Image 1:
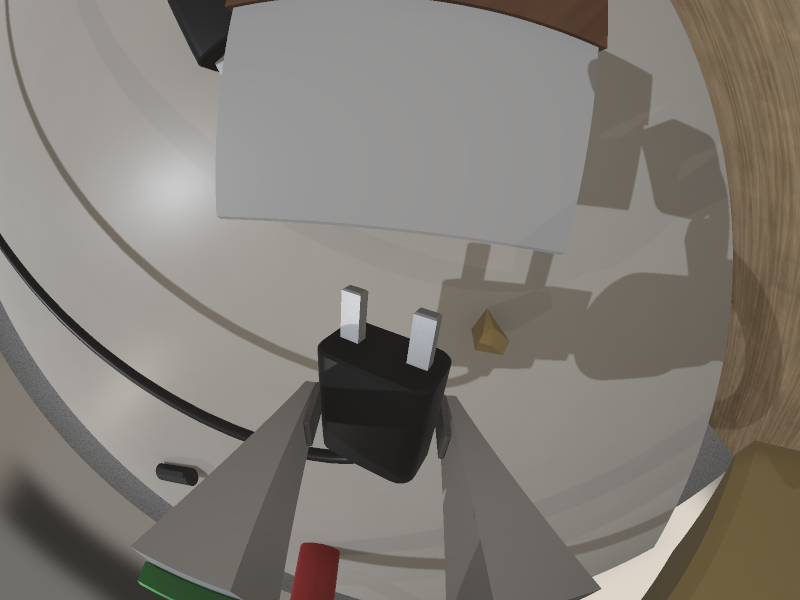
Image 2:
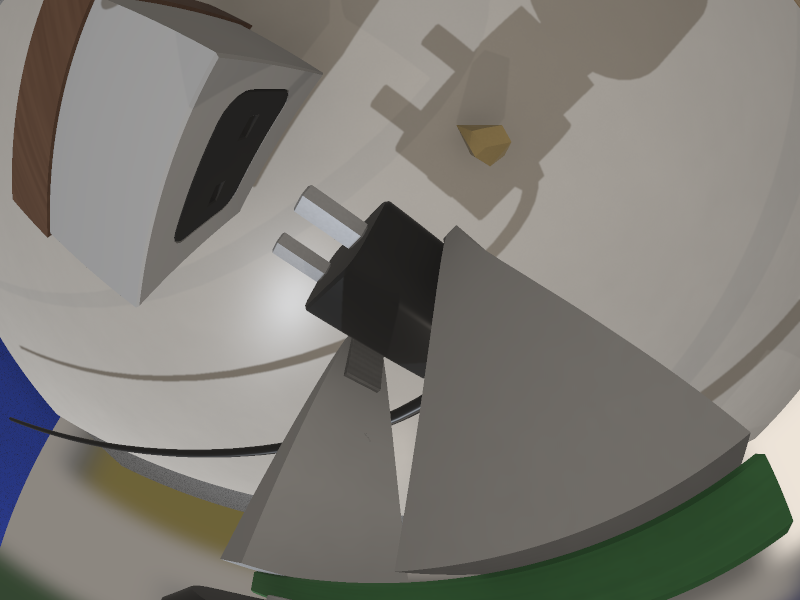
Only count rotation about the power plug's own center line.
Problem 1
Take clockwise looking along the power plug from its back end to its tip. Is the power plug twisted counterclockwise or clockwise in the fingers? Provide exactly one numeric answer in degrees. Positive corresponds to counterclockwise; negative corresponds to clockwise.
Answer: 25.7
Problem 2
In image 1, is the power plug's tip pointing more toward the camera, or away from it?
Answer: toward
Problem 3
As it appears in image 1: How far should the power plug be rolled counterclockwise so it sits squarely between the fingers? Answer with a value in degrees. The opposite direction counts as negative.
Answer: 25.7
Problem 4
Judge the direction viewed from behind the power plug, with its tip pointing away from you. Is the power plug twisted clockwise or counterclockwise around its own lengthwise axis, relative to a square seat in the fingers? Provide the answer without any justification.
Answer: counterclockwise
